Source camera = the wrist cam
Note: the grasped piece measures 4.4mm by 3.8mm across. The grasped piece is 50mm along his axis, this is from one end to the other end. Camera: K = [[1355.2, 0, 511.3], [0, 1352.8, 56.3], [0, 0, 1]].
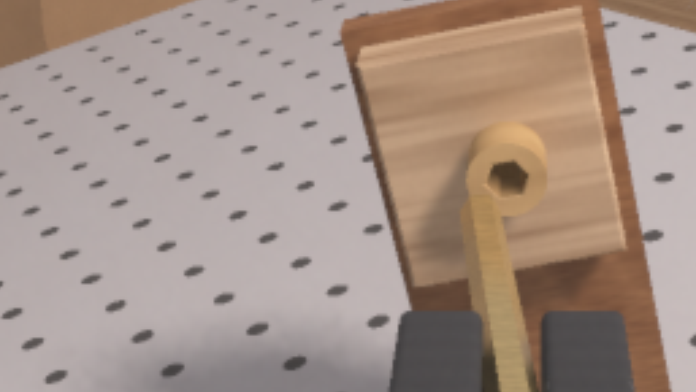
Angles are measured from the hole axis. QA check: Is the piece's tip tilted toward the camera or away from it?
The tip is tilted 6° away from the camera.

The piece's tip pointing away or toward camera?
away

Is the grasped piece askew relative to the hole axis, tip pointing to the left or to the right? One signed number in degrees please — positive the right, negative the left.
-4

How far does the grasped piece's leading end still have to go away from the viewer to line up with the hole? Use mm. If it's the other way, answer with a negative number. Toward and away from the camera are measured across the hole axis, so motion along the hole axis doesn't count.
-1

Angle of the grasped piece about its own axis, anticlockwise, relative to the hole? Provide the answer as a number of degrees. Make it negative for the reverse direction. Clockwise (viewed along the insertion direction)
-11

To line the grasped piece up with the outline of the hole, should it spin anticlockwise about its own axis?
Yes

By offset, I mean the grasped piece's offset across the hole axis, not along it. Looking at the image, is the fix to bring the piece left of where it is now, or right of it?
The fix is to bring it right.

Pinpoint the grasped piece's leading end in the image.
[479, 210]

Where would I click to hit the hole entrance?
[506, 180]

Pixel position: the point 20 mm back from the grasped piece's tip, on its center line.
[492, 284]

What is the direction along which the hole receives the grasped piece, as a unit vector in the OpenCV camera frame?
[0.00, -0.35, 0.94]

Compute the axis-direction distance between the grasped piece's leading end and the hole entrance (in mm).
7 mm

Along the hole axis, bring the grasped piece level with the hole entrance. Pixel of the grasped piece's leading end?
[480, 184]

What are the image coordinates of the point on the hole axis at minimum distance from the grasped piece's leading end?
[506, 206]
